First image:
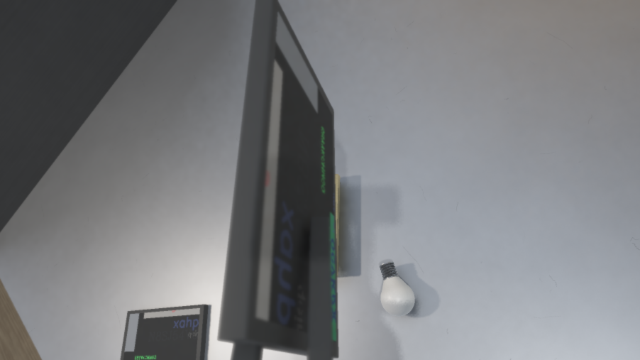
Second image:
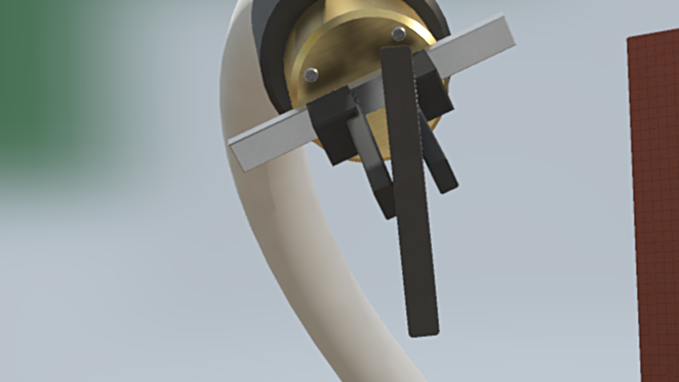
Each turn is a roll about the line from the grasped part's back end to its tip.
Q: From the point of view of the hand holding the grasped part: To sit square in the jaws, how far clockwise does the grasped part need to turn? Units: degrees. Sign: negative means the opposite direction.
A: 20
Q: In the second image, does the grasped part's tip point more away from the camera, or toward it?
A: Toward
